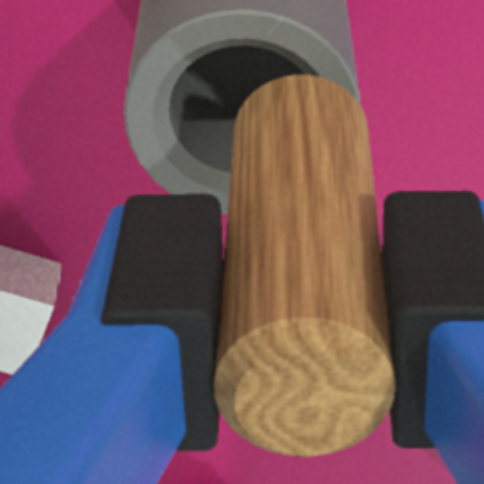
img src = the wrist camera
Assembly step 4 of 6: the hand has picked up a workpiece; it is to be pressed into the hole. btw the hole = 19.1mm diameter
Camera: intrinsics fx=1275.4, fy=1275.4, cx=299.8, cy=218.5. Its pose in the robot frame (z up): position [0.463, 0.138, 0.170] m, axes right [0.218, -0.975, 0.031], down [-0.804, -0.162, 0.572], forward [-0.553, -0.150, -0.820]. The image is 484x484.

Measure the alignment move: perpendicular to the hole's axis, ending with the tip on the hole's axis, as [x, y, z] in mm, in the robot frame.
[-0.5, 7.5, 0.0]
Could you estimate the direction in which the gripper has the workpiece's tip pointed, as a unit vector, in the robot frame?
[-0.03, -0.03, -1.00]
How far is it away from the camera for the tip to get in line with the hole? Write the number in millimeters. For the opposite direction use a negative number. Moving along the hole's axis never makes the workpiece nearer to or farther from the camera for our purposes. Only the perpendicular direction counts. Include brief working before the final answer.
Tip at (301, 127), hole at (243, 119)
Gap along the axis ≈ 0.4 mm
Pushed straight in, it lands at (301, 126)
Its miss has a component of 8.0 px away from the camera
Scale that way ≈ 6.72 px/mm
Offset = 8.0 / 6.72 = 1.2 mm
Final answer: -1.2
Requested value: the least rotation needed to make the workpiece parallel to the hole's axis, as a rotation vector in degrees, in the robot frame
[2, -2, 0]
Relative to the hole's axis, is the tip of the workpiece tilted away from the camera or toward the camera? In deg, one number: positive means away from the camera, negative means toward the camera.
2
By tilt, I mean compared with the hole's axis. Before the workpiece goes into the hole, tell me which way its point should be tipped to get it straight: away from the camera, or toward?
Toward
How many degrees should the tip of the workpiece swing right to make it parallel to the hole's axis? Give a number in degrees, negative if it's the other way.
-1
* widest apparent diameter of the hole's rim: 149 px
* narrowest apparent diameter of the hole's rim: 128 px
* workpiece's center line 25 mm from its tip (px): (302, 235)
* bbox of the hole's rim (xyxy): [168, 52, 317, 181]
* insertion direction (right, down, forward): [-0.03, -0.57, 0.82]
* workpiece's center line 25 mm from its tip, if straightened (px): (308, 242)
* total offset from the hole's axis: 7.5 mm
